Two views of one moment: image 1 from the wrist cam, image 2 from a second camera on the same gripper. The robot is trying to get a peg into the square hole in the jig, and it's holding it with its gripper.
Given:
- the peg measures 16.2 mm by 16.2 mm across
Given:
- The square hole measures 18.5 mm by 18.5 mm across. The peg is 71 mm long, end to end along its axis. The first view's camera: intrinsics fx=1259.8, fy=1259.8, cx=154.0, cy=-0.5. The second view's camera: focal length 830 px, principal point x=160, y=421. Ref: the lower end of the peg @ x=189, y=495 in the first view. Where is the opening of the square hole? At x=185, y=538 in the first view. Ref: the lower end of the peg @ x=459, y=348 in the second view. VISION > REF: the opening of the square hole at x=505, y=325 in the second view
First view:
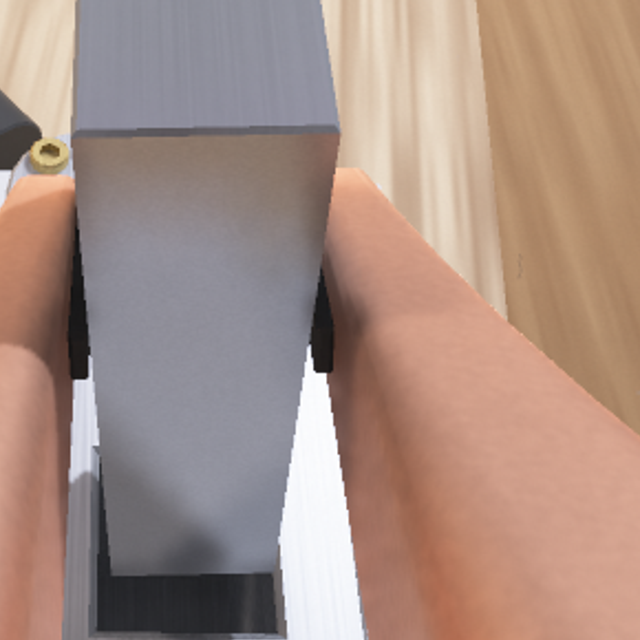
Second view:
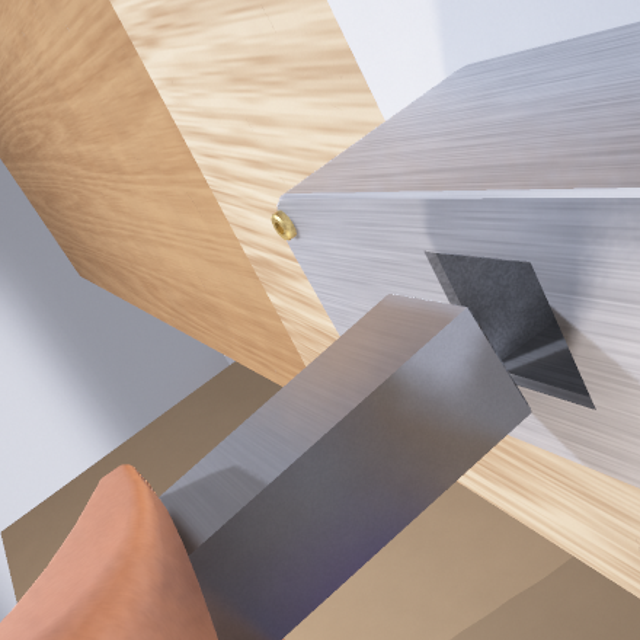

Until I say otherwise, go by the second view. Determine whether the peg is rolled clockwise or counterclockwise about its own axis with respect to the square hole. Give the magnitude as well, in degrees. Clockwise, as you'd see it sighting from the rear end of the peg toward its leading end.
0 degrees
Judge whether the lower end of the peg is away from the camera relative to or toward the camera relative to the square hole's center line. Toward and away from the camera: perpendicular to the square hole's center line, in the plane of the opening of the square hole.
Away
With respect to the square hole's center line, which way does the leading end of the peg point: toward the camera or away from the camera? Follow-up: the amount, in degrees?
Toward, 1 degree
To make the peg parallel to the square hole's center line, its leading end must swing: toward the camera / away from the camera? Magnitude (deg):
Away, 1 degree
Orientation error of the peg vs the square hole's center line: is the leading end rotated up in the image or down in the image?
Up
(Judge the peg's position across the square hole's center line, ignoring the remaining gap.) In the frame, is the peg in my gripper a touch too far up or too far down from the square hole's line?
up
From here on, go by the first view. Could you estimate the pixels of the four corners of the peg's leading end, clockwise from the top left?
x=112, y=423, x=261, y=420, x=273, y=574, x=111, y=577
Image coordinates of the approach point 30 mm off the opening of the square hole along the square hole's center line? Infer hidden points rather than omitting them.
x=217, y=399
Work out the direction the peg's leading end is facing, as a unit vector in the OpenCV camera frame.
[0.01, 0.70, 0.72]
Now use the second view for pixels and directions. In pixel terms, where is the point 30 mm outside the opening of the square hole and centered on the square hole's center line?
x=308, y=472
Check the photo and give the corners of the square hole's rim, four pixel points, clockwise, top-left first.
x=430, y=256, x=527, y=268, x=588, y=402, x=487, y=371
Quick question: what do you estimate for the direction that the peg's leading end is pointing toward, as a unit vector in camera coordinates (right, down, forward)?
[0.75, -0.66, 0.05]
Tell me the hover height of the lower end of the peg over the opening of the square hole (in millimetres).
5 mm
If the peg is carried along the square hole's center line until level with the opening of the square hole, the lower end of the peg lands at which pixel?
x=493, y=323
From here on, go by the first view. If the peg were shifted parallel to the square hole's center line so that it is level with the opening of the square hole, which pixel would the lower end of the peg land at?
x=185, y=517
